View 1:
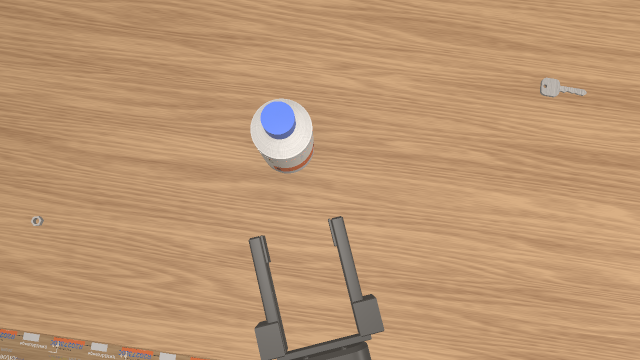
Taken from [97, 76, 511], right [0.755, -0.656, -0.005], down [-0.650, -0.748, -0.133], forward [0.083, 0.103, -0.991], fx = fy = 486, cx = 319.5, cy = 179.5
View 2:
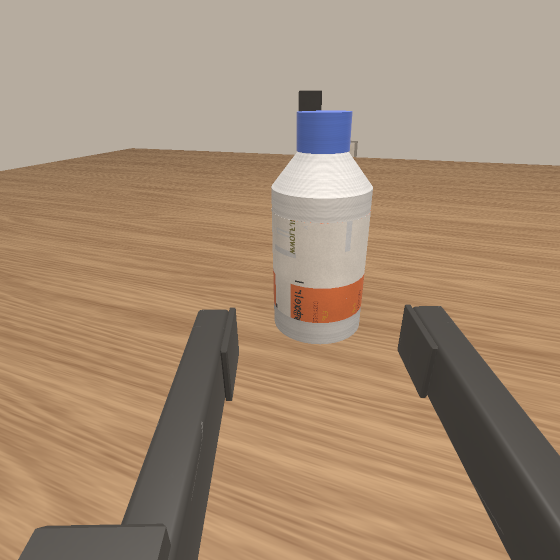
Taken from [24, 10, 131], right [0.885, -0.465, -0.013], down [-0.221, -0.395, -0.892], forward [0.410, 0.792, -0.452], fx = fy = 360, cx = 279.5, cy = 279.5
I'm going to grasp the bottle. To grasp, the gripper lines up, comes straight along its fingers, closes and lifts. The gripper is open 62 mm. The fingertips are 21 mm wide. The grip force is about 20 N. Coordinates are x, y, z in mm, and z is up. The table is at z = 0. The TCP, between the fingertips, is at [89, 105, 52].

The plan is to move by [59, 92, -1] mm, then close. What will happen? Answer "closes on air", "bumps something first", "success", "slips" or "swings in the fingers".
success

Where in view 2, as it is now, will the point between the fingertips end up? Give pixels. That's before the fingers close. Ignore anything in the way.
[317, 234]

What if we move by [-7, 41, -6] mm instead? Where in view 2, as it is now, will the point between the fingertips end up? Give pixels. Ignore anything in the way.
[257, 299]

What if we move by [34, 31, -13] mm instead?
[342, 301]
